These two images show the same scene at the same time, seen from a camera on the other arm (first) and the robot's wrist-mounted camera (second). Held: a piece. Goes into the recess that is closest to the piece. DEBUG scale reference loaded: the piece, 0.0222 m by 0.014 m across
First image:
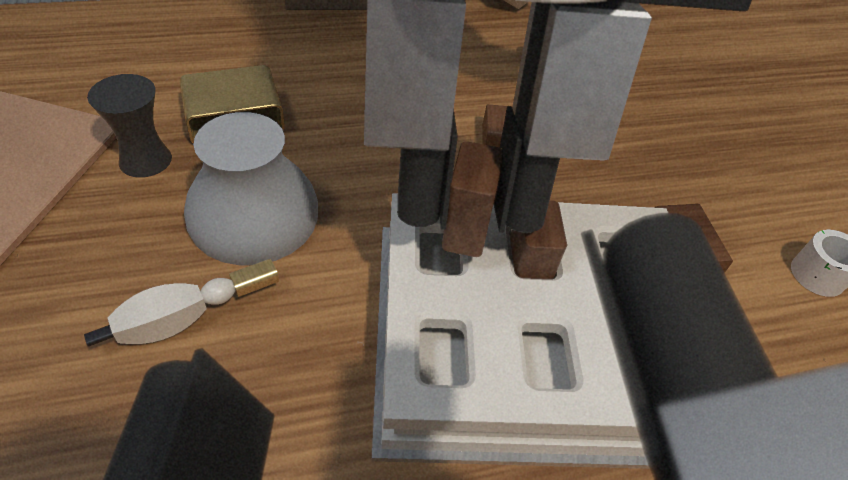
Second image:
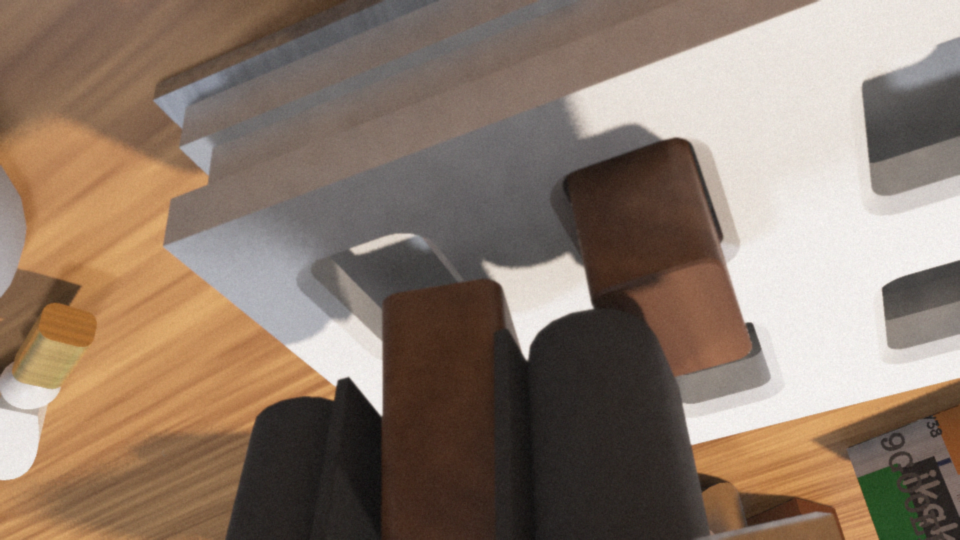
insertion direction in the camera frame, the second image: [-0.09, -0.80, 0.59]
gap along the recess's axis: 8 mm
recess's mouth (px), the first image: [441, 245]
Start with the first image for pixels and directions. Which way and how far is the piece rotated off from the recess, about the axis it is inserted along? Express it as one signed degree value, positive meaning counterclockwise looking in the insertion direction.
-12°
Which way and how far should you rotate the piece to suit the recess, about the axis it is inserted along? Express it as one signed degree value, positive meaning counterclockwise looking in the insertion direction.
+12°
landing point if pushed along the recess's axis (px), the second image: [454, 283]
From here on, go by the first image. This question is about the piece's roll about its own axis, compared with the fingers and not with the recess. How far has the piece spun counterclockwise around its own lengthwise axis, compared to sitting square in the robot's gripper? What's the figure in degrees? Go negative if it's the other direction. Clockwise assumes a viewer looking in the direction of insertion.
-12
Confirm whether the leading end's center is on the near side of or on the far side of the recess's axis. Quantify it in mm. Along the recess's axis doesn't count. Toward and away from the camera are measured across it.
far side, 2 mm
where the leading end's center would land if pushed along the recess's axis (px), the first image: [463, 244]
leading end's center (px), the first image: [466, 230]
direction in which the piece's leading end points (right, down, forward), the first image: [-0.06, 0.64, 0.77]
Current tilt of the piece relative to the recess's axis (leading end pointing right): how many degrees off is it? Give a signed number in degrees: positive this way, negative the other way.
1
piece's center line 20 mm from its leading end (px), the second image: [467, 490]
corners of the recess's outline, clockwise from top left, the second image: [300, 275], [413, 237], [490, 330], [391, 360]
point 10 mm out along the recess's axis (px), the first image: [444, 226]
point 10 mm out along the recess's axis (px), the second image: [403, 371]
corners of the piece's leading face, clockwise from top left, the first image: [452, 204], [490, 212], [481, 259], [440, 250]
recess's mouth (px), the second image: [401, 304]
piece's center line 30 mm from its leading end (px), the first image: [477, 168]
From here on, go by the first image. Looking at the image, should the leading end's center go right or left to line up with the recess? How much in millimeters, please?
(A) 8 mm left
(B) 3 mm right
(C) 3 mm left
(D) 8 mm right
A
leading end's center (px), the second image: [458, 334]
